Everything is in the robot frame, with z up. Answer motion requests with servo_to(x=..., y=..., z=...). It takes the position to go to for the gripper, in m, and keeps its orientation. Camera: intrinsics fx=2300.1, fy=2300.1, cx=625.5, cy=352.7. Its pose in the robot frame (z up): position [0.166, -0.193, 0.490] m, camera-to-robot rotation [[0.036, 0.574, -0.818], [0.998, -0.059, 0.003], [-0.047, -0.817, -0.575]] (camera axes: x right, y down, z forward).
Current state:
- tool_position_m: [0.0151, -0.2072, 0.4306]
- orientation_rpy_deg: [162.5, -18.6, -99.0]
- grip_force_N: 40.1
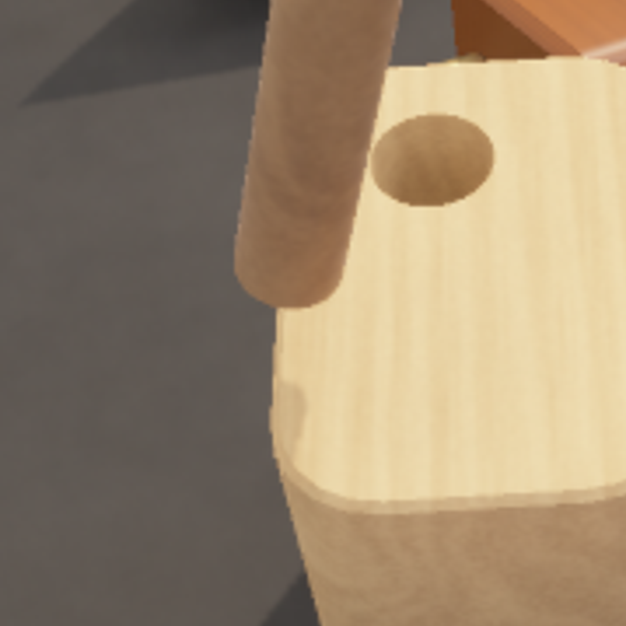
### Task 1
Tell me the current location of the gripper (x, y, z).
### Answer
[0.0151, -0.2072, 0.4306]
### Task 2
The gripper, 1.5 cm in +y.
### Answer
servo_to(x=0.0151, y=-0.1922, z=0.4306)
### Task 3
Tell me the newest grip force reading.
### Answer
40.1 N
